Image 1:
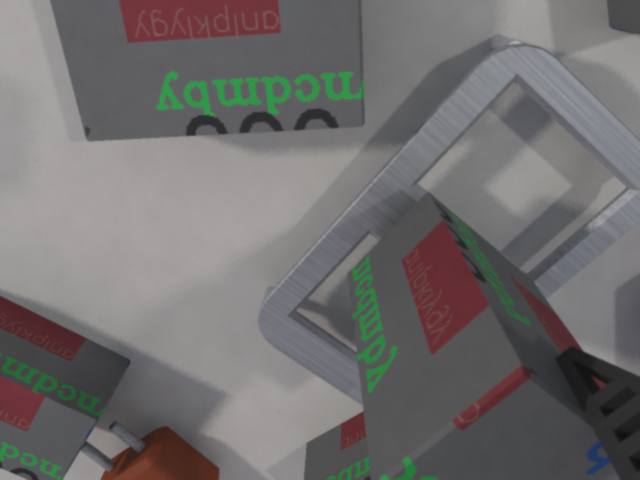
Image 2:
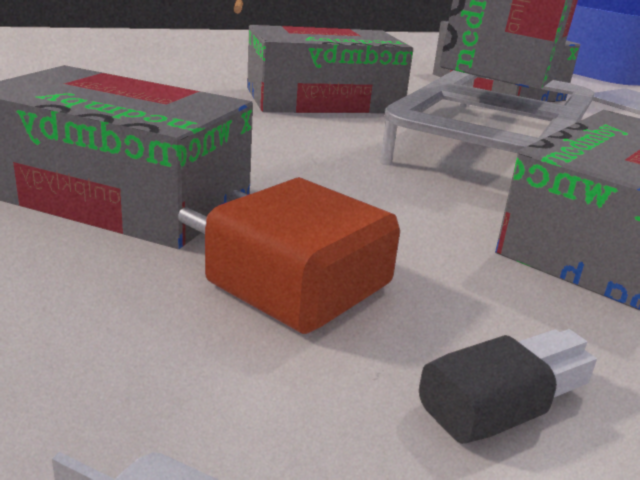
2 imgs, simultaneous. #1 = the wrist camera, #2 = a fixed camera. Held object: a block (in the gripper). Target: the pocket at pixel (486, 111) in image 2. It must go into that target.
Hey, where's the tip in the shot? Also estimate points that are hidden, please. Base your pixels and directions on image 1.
(439, 275)
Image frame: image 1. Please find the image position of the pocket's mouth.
(387, 318)
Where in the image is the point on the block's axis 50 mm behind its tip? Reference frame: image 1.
(489, 392)
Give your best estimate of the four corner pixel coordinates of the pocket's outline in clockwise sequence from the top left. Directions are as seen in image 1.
(369, 235), (481, 321), (402, 389), (294, 315)
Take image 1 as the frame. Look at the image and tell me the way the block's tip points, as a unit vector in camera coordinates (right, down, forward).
[-0.01, -0.44, 0.90]
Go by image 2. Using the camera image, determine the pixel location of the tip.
(497, 73)
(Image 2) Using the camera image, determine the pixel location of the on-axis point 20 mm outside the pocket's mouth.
(496, 62)
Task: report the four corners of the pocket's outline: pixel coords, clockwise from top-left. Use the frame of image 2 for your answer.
(414, 109), (444, 91), (554, 114), (537, 136)
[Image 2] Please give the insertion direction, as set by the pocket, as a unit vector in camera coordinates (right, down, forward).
[-0.09, 0.89, 0.45]
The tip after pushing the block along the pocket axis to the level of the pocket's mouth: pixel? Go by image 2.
(493, 97)
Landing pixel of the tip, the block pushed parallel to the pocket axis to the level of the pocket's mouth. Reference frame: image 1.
(434, 258)
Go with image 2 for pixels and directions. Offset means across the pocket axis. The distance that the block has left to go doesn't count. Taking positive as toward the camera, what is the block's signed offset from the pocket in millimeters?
-26.4 mm
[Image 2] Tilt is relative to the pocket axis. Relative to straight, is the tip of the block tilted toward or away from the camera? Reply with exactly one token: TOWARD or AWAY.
TOWARD
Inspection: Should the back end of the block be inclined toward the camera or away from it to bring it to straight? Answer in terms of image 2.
The back end should be inclined 2° toward the camera.
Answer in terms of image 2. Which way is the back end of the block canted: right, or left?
It's canted right.
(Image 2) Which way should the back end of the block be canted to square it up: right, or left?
It should be canted left.
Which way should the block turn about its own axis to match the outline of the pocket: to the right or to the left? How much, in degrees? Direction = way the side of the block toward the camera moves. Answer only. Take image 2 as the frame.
Right, 1°
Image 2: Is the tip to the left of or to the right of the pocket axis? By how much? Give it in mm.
Right, 1.6 mm
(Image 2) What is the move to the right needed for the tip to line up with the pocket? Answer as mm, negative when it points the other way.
-1.6
